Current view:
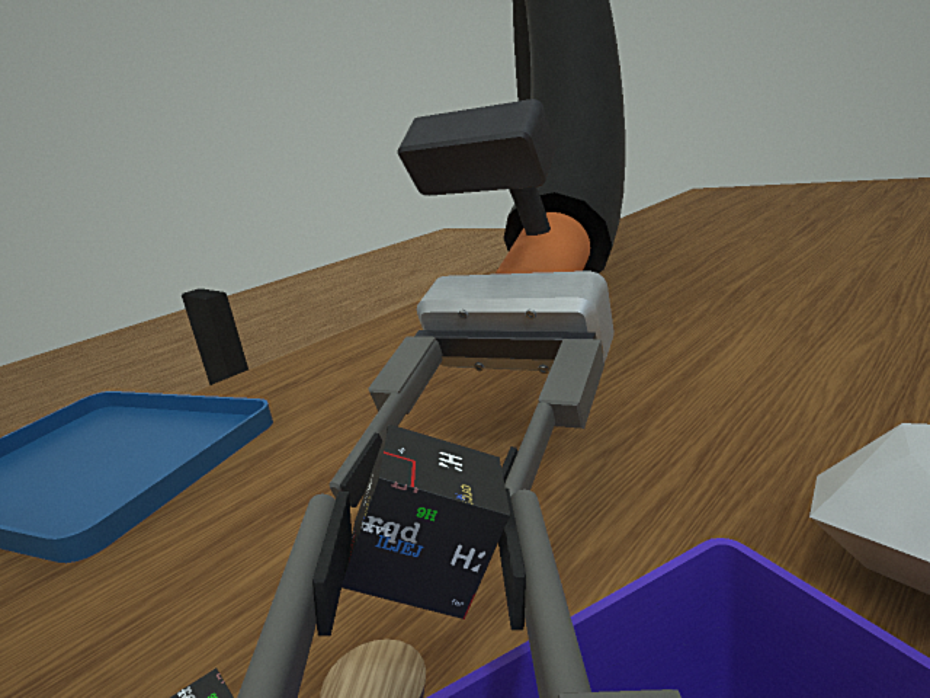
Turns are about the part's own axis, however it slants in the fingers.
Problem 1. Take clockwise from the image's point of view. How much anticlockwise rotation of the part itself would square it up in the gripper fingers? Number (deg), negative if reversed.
+20
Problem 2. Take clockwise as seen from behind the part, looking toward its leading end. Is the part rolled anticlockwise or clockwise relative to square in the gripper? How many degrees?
Clockwise, 20°
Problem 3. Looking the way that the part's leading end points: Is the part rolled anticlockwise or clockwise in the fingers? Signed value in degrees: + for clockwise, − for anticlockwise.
+20
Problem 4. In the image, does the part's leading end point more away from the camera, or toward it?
Away
